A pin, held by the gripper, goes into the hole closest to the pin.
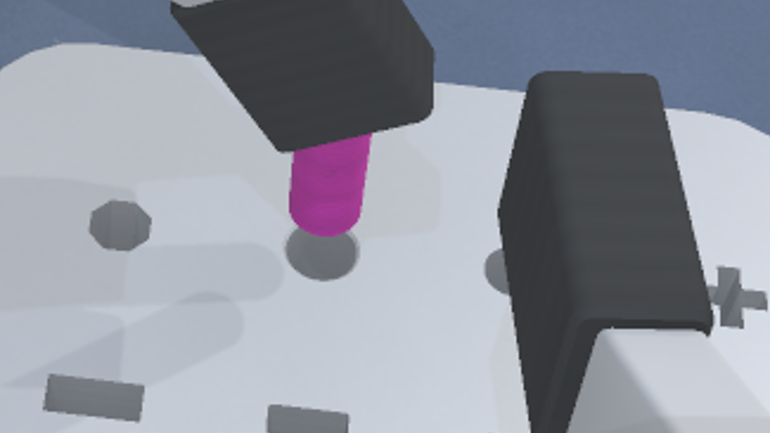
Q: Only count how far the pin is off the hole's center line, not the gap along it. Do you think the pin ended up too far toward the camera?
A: Yes
